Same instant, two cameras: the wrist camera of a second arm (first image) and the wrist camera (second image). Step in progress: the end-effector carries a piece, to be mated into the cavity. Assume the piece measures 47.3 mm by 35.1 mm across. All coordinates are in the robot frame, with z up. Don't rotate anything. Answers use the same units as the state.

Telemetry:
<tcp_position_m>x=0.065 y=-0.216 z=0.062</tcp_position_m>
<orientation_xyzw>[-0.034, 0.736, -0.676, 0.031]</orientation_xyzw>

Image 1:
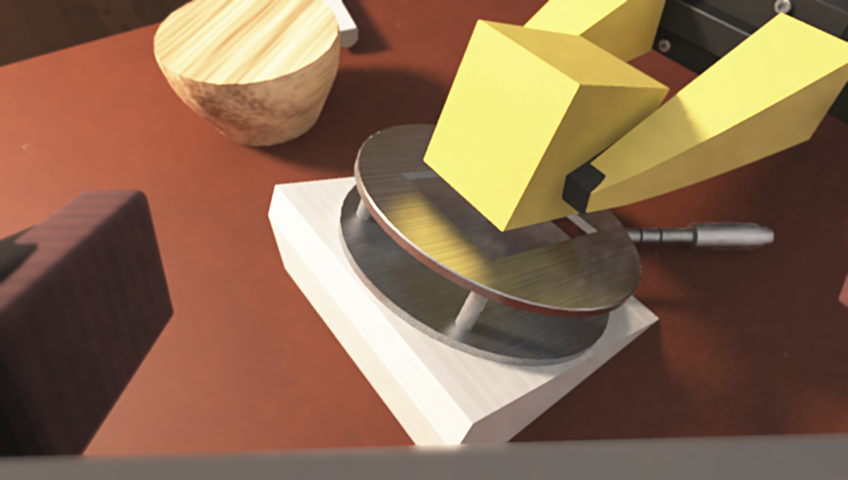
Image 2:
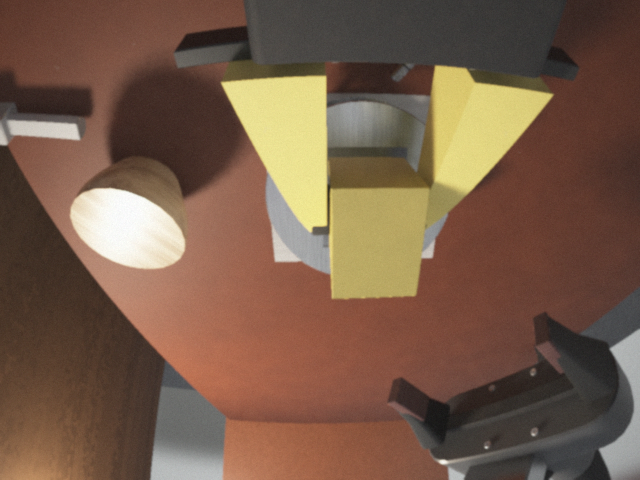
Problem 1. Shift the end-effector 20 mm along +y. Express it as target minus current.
x=0.000 y=0.020 z=0.000

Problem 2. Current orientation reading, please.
[-0.034, 0.736, -0.676, 0.031]
